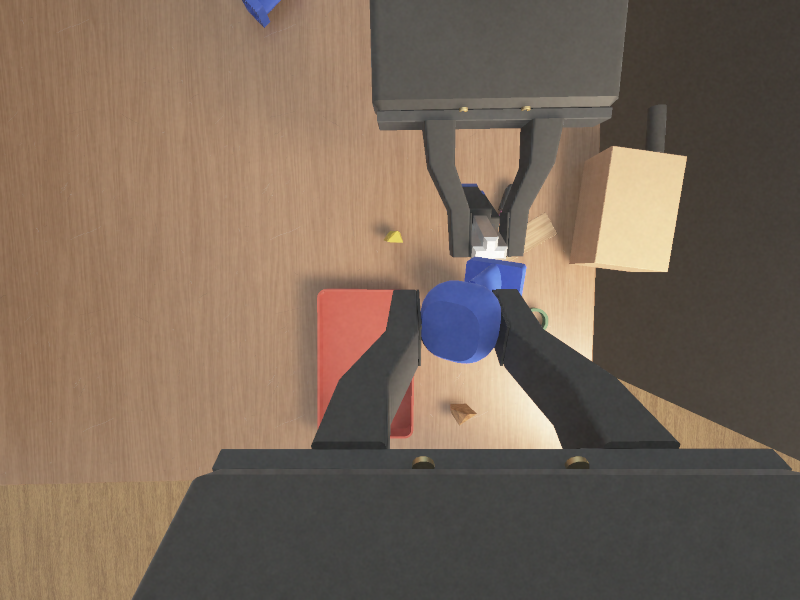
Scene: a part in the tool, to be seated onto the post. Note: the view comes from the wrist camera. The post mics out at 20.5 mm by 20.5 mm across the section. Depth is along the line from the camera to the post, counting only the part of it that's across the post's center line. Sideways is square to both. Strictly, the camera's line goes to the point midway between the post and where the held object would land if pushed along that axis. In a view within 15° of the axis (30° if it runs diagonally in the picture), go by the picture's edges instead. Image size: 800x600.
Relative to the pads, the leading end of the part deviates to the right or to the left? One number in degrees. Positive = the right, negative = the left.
27

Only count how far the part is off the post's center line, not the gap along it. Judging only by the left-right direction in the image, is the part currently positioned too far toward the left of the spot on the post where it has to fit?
Yes

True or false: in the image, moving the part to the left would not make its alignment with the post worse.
False

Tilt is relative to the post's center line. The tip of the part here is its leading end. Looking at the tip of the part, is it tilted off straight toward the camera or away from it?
Away

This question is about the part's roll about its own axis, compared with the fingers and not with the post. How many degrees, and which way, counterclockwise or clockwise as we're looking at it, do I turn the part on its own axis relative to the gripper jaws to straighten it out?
3 degrees counterclockwise

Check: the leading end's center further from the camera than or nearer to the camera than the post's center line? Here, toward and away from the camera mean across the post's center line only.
nearer

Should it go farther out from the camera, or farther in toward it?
Farther out from the camera, 2.1 mm.

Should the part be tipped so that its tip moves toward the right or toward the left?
Its tip should move toward the left.

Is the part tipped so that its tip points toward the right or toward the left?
Its tip points toward the right.
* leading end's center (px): [495, 285]
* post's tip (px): [489, 254]
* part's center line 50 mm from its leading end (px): [462, 318]
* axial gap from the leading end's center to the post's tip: 36.8 mm
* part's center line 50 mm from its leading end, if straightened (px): [523, 349]
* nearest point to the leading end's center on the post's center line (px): [504, 285]
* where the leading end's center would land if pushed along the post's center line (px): [482, 254]
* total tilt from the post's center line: 30°
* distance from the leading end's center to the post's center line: 4.5 mm
